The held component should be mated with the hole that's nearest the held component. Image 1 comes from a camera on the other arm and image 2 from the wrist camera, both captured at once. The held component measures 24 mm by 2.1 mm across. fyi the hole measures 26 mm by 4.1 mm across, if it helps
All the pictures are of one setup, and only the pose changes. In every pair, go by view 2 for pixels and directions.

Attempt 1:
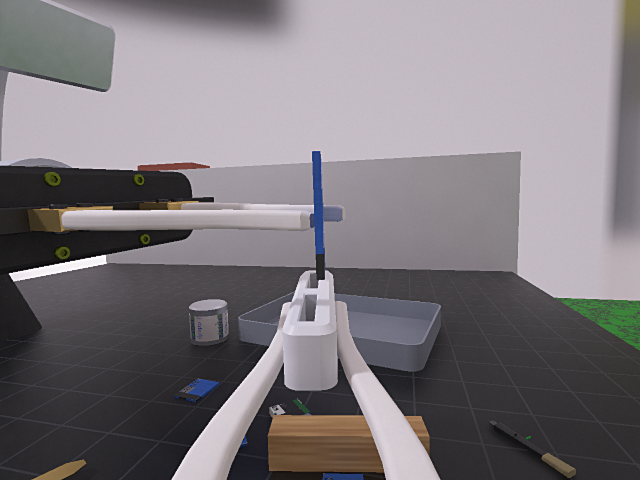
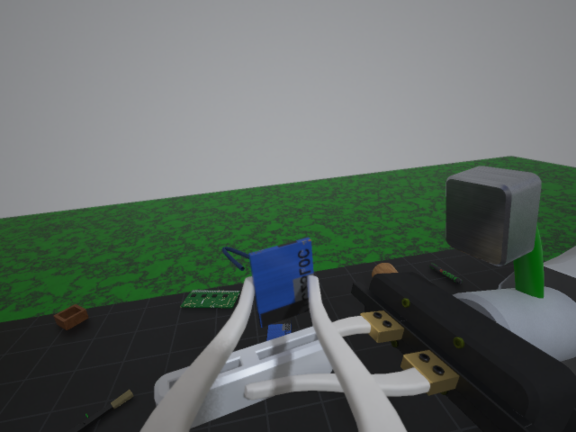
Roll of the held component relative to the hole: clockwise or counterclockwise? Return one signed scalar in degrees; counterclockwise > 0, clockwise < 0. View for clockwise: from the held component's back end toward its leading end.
0.1

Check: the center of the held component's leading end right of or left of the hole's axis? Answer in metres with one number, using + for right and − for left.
0.0006

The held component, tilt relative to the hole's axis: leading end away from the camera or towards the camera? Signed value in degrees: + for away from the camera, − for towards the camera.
1.5

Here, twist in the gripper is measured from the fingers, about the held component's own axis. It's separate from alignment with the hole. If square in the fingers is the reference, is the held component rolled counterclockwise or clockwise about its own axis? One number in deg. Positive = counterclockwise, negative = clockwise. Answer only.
23.2
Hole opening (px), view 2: (288, 345)
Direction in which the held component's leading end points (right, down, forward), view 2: [0.09, 0.93, 0.36]
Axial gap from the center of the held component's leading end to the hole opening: 0.0103 m

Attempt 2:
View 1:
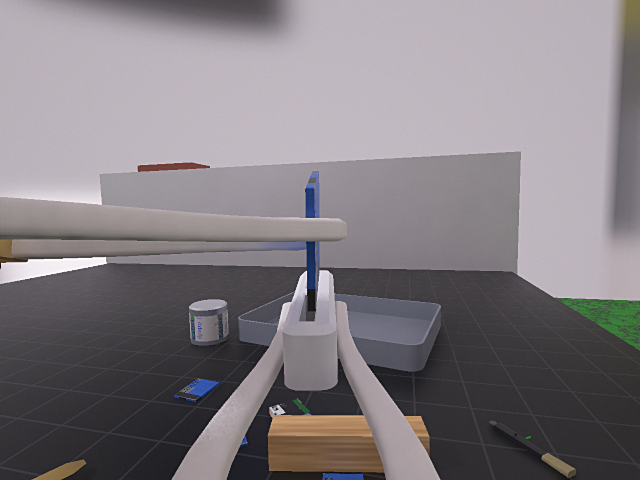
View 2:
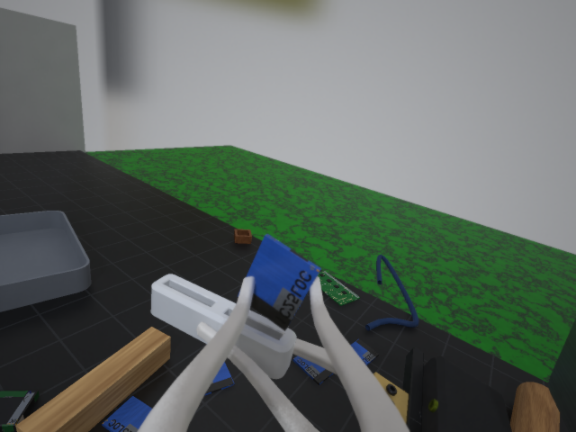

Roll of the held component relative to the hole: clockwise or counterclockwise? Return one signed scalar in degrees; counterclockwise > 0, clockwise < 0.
-1.3

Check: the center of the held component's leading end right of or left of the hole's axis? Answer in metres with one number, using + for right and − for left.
0.0026

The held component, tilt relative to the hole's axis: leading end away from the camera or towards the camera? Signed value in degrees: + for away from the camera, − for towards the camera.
3.4

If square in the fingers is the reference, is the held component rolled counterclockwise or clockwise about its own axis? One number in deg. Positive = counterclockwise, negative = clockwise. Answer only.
-25.8
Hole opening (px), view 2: (253, 322)
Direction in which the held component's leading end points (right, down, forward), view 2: [-0.39, 0.82, 0.41]
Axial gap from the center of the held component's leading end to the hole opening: 0.0052 m

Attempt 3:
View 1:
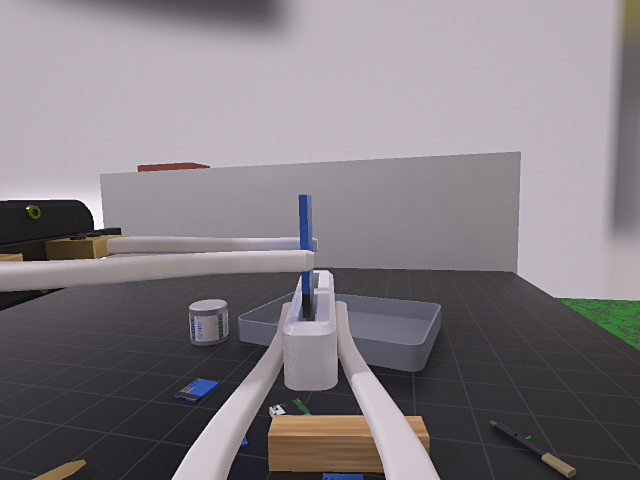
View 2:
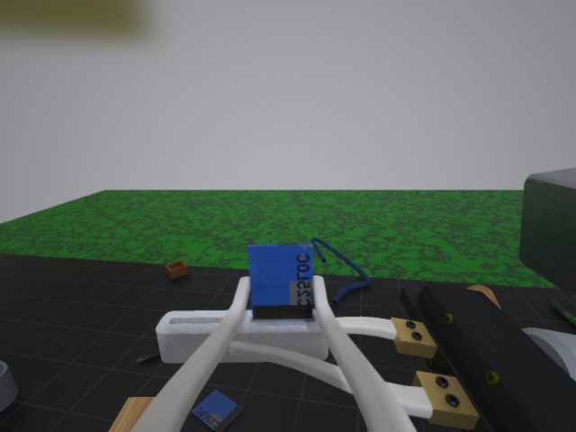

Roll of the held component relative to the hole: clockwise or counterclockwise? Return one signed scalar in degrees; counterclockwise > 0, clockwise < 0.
0.0

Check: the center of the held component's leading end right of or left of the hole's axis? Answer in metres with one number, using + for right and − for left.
0.0000

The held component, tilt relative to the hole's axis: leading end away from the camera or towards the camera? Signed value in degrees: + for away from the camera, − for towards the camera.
0.0

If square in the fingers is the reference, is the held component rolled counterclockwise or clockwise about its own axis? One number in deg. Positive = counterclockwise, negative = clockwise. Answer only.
0.0
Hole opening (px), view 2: (282, 318)
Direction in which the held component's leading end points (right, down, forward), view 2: [0.03, 0.95, 0.32]
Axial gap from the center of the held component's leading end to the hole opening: 0.0003 m
